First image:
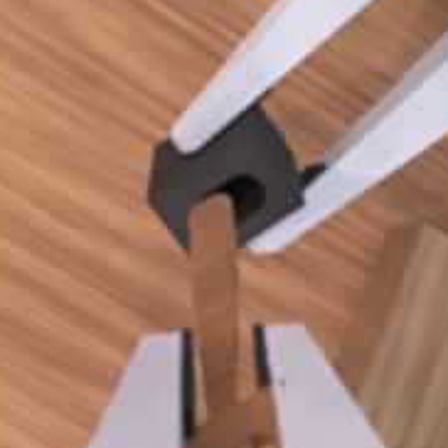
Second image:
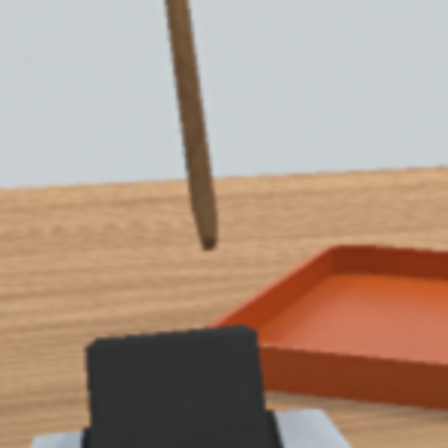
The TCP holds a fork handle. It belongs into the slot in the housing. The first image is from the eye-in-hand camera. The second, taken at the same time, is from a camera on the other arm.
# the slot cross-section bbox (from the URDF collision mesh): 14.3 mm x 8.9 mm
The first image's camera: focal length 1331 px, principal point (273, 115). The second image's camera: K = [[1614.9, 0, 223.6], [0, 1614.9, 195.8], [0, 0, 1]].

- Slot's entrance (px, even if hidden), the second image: (169, 354)
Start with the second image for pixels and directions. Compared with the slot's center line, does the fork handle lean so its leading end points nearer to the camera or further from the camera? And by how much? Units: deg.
0°
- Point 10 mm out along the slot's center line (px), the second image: (162, 273)
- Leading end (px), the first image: (210, 202)
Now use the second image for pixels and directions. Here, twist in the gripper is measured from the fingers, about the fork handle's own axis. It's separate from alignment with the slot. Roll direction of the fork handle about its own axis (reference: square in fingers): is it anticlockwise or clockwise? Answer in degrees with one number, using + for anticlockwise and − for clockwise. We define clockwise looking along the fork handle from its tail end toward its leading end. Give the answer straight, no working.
27
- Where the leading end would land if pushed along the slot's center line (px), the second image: (219, 351)
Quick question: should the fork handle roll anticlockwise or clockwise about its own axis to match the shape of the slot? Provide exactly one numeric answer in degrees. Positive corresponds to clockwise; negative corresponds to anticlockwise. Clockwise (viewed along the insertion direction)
-4
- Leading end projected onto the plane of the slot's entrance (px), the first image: (209, 182)
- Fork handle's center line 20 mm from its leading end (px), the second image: (189, 93)
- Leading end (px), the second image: (208, 244)
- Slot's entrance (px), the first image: (231, 203)
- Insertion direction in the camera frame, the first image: [-0.05, -0.23, 0.97]
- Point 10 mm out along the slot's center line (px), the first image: (233, 218)
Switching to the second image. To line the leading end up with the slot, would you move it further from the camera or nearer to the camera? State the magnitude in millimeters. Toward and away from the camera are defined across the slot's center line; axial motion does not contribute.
1 mm nearer
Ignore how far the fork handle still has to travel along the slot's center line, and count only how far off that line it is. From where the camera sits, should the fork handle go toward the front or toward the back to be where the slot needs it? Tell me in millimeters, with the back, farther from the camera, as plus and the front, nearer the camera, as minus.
-1 mm
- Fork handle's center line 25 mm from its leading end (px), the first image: (212, 249)
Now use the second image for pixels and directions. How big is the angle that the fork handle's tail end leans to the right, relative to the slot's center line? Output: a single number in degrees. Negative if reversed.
-2
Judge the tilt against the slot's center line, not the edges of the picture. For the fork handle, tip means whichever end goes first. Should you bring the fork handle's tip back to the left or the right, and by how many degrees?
The left, 2°
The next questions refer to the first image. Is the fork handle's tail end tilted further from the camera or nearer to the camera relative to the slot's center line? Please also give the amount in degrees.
1° further
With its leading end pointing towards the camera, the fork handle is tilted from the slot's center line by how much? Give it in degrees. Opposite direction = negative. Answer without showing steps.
1
